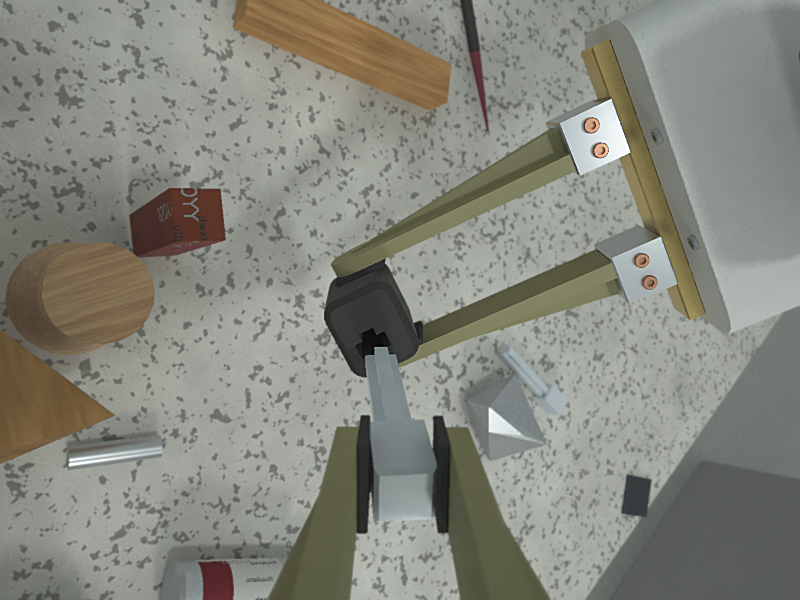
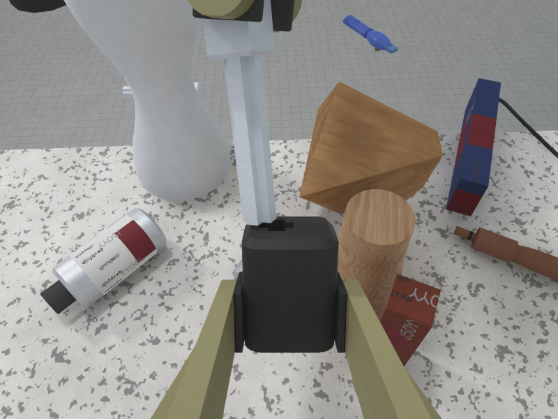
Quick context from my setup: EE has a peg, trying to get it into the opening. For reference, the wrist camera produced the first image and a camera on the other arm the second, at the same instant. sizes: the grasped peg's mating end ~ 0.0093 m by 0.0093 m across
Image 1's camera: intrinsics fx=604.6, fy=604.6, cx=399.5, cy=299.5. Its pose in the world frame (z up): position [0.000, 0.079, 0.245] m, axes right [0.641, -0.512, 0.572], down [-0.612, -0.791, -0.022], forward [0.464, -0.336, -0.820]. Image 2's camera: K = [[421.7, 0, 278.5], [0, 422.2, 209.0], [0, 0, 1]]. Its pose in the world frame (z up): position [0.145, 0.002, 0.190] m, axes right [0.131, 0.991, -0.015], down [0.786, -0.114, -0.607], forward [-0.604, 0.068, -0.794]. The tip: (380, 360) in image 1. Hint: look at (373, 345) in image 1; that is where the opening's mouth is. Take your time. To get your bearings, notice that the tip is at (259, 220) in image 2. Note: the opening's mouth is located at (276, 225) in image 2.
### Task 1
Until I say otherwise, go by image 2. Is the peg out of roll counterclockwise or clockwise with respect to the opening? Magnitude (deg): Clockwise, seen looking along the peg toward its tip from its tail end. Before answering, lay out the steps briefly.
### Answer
Across its tip, its midline runs from (246, 219) to (273, 221)
Matched to the opening, that would run from (244, 221) to (275, 219)
So it's rolled about 26° clockwise
Answer: clockwise, 26 deg
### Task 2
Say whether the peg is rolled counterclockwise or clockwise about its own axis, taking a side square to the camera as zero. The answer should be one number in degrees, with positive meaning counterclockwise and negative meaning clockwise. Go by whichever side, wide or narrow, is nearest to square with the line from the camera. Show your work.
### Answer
Across its tip, its midline runs from (246, 219) to (273, 221)
Square to the camera, that would run from (244, 222) to (275, 218)
So it's rolled about 31° clockwise
Answer: -31
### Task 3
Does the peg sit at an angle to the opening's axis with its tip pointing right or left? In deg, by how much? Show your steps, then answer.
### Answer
Tip at (259, 220)
50 mm back along its center line: (240, 40)
If it were straight, that would be at (257, 40)
The difference has a component of 16.8 px left
At about 3.83 px/mm, that's 16.8 / 3.83 = 4.4 mm
Its tail end leans asin(4.4 / 50) = 5° that way, so its tip points right
Answer: right, 5 deg
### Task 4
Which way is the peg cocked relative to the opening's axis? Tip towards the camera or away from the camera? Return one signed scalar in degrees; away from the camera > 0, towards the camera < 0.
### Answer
0
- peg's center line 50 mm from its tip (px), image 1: (397, 451)
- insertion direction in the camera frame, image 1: [-0.07, -0.26, 0.96]
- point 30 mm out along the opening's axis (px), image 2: (276, 123)
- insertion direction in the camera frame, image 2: [0.00, 0.95, 0.31]
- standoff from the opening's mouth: 1.5 mm
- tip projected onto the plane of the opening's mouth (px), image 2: (260, 225)
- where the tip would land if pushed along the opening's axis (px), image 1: (380, 358)
